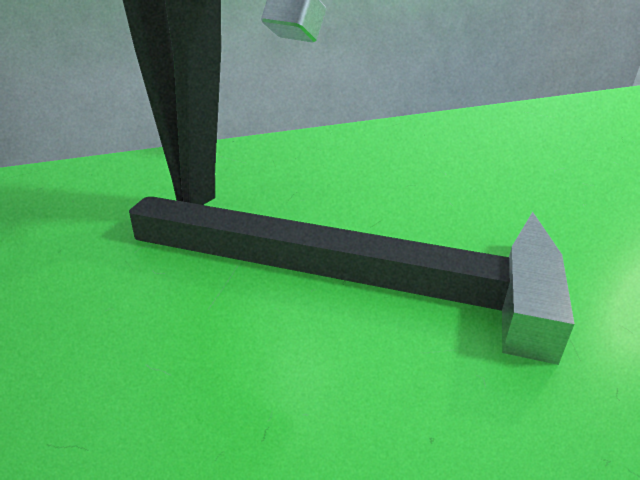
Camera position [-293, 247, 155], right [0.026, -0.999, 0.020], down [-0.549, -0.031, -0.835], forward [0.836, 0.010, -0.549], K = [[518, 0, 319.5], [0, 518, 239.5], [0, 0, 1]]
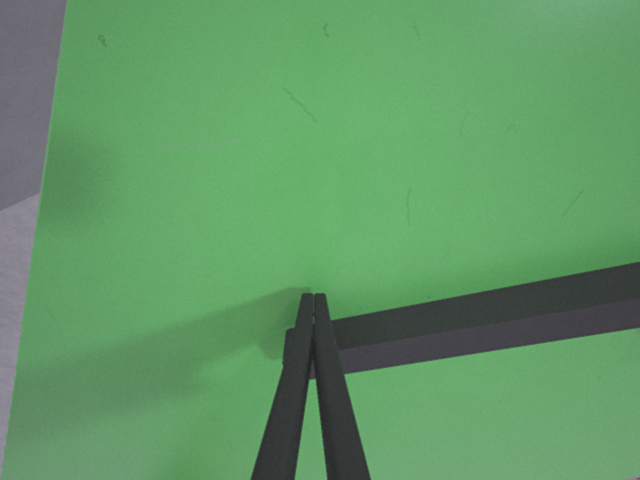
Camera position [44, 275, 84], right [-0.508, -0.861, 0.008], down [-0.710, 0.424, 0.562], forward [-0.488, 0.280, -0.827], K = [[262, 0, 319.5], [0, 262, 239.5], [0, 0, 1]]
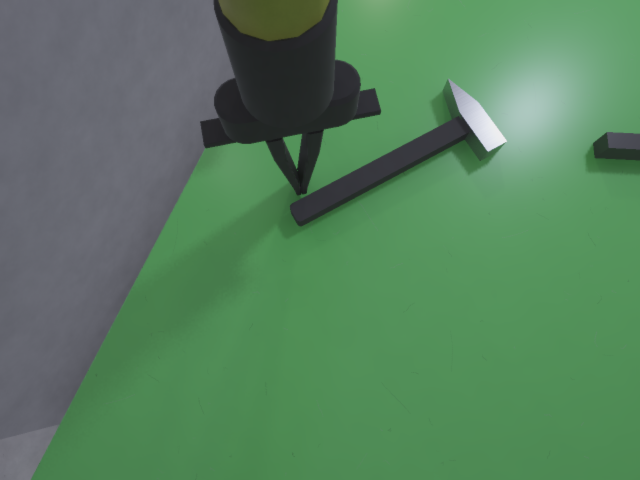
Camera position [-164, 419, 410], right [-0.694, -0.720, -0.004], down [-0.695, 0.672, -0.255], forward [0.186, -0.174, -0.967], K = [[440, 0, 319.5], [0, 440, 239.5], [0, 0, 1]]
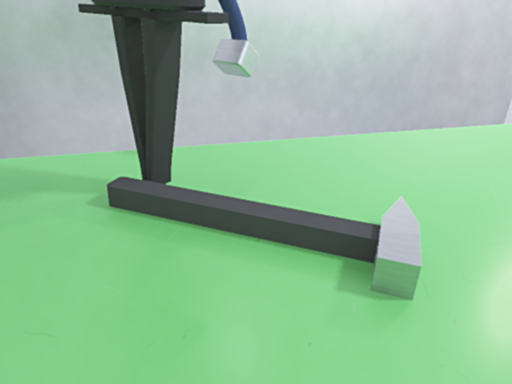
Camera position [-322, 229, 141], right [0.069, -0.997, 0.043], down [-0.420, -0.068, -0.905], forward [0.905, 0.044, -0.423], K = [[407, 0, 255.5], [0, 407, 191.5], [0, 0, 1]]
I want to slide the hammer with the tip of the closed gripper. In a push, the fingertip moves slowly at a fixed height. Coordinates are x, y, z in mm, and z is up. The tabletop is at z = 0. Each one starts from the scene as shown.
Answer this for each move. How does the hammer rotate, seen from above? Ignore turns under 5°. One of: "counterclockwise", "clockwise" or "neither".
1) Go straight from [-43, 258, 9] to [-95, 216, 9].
counterclockwise
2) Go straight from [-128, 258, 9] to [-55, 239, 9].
clockwise
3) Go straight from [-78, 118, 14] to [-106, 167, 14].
neither
